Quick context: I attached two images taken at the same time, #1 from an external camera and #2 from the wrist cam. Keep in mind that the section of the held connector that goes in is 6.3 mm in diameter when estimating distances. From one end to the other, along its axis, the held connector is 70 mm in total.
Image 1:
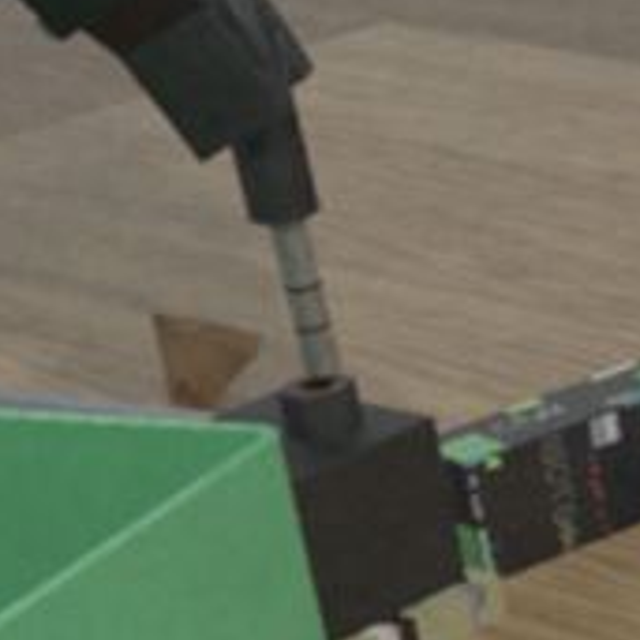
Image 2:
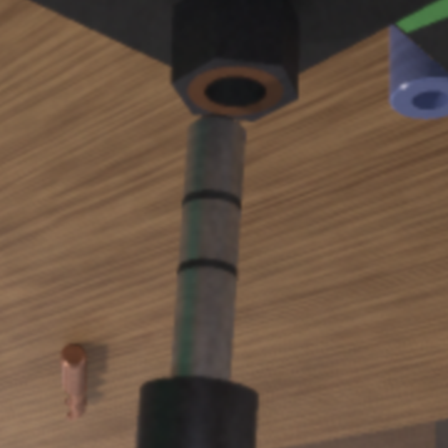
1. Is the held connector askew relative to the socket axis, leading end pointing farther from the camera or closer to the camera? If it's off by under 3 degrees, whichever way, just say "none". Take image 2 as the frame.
none
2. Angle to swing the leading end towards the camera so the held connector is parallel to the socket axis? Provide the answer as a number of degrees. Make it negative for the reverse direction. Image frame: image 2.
1
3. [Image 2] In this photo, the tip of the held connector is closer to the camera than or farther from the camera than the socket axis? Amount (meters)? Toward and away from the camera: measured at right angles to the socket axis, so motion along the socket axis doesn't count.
farther, 0.0022 m
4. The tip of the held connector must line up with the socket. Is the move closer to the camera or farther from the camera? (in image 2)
closer
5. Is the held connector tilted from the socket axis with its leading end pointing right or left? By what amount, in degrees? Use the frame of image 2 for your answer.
right, 3 degrees
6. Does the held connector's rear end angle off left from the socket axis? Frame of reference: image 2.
yes
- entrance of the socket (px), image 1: (316,385)
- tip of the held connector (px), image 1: (324,374)
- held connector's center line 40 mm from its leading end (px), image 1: (270,156)
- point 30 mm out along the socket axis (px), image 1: (280,222)
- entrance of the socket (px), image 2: (235,91)
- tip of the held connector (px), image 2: (217,123)
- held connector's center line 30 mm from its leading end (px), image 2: (199,393)
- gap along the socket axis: 0.0025 m
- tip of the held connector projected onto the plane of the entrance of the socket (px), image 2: (217,101)
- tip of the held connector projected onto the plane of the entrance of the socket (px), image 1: (327,387)
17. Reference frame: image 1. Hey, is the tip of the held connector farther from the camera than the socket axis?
no
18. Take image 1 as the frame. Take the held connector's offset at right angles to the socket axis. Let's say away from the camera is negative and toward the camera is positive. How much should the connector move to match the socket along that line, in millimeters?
-2.3 mm
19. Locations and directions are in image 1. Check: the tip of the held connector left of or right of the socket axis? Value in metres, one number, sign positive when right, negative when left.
0.0018
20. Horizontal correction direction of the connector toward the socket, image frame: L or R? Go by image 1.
L
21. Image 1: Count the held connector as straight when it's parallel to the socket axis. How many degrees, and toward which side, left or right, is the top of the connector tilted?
2 degrees, left
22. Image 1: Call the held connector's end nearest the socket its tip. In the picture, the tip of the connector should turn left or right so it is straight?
left
